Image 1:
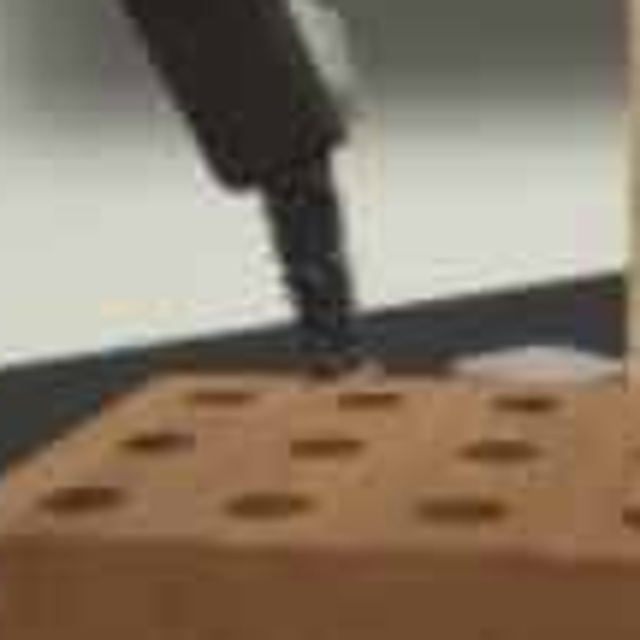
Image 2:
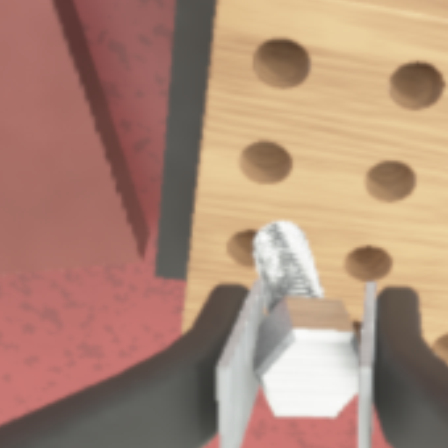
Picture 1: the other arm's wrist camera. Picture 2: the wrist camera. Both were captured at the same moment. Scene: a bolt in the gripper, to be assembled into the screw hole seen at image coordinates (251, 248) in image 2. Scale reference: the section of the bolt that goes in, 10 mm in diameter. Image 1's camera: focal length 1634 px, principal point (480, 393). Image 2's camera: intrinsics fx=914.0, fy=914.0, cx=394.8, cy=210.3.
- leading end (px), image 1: (341, 380)
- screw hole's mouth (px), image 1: (463, 511)
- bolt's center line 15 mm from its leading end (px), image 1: (312, 250)
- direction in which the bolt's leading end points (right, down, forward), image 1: [0.22, 0.97, 0.05]
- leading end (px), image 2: (279, 243)
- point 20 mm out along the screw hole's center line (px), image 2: (244, 318)
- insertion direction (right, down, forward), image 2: [-0.05, -0.63, 0.78]
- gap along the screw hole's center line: 13.5 mm
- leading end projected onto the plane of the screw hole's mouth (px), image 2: (282, 198)
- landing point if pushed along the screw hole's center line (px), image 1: (346, 495)
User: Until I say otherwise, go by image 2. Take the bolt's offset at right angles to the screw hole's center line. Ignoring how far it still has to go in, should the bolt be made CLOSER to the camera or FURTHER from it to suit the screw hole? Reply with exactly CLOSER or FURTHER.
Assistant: FURTHER
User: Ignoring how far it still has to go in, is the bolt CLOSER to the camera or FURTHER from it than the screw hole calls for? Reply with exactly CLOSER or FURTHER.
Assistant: CLOSER
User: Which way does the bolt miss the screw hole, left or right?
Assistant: right
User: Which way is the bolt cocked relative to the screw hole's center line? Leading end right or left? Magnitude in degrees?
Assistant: 9° left
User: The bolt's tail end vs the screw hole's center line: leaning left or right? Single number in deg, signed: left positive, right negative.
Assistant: -9
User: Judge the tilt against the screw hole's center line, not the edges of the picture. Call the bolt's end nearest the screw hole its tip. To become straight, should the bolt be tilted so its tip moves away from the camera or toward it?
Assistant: It should be tilted so its tip moves toward the camera.
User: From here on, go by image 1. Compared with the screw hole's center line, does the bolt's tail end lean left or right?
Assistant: left
